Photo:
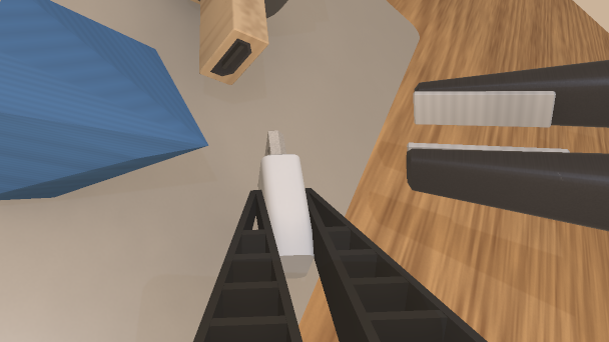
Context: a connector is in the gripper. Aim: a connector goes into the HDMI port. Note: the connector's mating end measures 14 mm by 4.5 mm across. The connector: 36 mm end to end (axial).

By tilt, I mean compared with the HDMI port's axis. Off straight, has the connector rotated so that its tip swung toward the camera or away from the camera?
Toward the camera

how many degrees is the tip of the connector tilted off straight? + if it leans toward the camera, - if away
+2°

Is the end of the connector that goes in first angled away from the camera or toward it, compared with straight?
toward

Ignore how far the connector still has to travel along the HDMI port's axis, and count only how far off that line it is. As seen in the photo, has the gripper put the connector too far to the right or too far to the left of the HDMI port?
It has put it too far to the right.

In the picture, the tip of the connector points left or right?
left

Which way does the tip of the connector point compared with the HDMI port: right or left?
Left

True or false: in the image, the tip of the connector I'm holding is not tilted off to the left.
False

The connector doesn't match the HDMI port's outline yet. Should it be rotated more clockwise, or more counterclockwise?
It should be rotated more clockwise.

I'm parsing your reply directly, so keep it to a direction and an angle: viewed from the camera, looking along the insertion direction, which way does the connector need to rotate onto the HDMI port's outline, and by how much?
clockwise 31°

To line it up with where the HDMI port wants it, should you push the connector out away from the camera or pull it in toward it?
Pull in

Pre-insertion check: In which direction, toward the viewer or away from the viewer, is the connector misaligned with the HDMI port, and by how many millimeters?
Away from the viewer, 11 mm

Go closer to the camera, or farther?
Closer.
